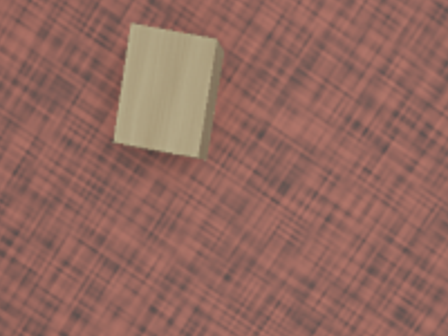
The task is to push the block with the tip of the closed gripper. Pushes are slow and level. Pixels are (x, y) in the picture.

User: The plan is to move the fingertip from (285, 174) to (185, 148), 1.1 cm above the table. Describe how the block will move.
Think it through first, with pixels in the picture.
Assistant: In the picture, it goes mostly left.
The center of mass is at (170, 95).
The push's line passes below the center of mass.
Pushing left, below the center of mass, turns it clockwise.
Answer: It slides, and turns clockwise by about 30° (seen from above).
